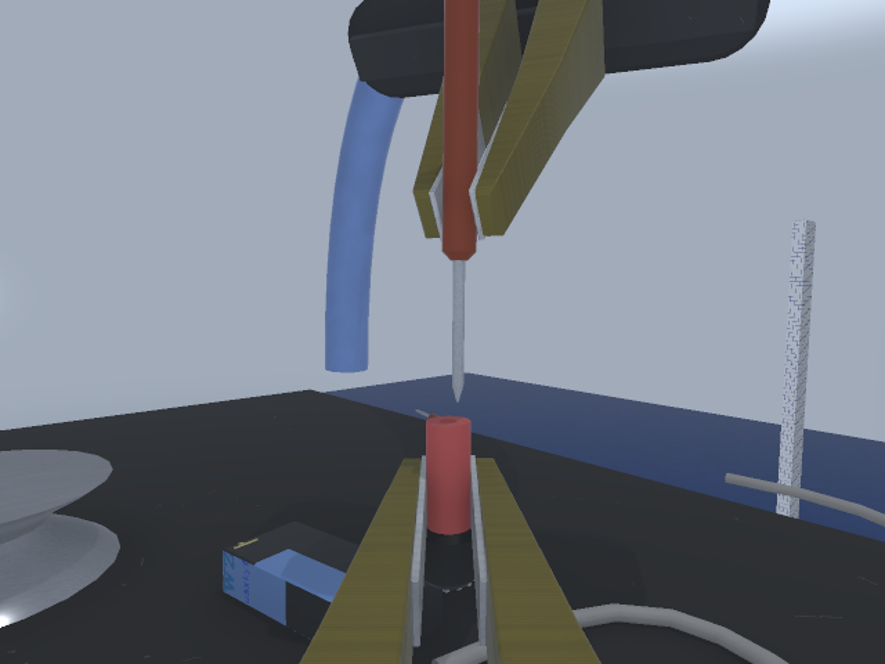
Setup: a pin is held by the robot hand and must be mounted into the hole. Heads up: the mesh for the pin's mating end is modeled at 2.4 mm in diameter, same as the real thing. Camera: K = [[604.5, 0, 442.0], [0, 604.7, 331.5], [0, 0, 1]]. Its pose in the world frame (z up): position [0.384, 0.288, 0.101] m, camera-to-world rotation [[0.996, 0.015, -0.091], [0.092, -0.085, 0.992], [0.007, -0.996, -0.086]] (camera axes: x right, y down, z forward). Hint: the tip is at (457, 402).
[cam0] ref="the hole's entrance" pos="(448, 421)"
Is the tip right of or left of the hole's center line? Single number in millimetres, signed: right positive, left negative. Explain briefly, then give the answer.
Tip at (457, 402), hole at (448, 421)
Gap along the axis ≈ 2.7 mm
Pushed straight in, it lands at (457, 415)
Its miss has a component of 9.5 px right
Scale that way ≈ 4.95 px/mm
Offset = 9.5 / 4.95 = 1.9 mm
So: 1.9
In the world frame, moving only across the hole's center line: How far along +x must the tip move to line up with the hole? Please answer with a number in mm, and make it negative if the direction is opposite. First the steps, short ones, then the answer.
Move right ≈ -1.9 mm, along [1.00, 0.08, 0.01]
Move farther from the camera ≈ -5.1 mm, along [-0.08, 1.00, 0.00]
x: -1.9 × 1.0 + -5.1 × -0.08 = -1.5 mm
So: -1.5
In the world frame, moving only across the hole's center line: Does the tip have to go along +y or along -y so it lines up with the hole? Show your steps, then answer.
Move right ≈ -1.9 mm, along [1.00, 0.08, 0.01]
Move farther from the camera ≈ -5.1 mm, along [-0.08, 1.00, 0.00]
y: -1.9 × 0.08 + -5.1 × 1.0 = -5.3 mm
So: -y
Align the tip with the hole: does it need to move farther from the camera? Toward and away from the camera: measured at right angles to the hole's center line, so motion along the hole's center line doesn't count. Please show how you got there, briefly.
Tip at (457, 402), hole at (448, 421)
Gap along the axis ≈ 2.7 mm
Pushed straight in, it lands at (457, 415)
Its miss has a component of 5.8 px farther from the camera
Scale that way ≈ 1.15 px/mm
Offset = 5.8 / 1.15 = 5.0 mm
So: No
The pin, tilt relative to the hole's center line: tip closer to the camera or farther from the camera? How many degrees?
Closer, 1 degree
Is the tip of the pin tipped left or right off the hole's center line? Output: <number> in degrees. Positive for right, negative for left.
-1
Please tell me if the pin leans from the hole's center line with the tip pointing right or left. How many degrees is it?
Left, 1 degree
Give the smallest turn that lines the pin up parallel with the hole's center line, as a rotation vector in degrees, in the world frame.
[1, -1, 0]
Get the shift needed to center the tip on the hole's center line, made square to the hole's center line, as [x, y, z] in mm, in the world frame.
[-1.5, -5.2, -0.1]
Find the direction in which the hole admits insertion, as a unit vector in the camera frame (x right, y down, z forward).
[0.01, 1.00, 0.09]
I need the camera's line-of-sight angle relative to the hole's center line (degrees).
76 degrees
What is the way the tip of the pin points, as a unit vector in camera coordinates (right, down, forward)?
[-0.01, 1.00, 0.08]
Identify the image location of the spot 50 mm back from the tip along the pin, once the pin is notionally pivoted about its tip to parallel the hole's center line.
(456, 153)
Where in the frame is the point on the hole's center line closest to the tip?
(448, 407)
